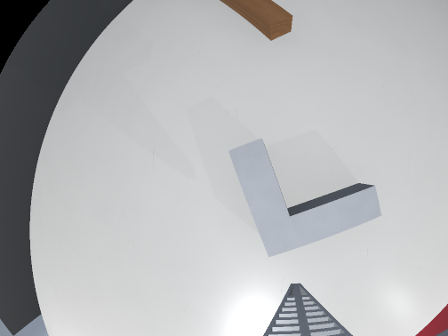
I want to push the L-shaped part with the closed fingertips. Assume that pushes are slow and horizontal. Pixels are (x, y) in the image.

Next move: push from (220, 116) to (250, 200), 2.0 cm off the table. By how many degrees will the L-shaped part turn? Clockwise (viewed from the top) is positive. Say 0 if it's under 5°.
-19
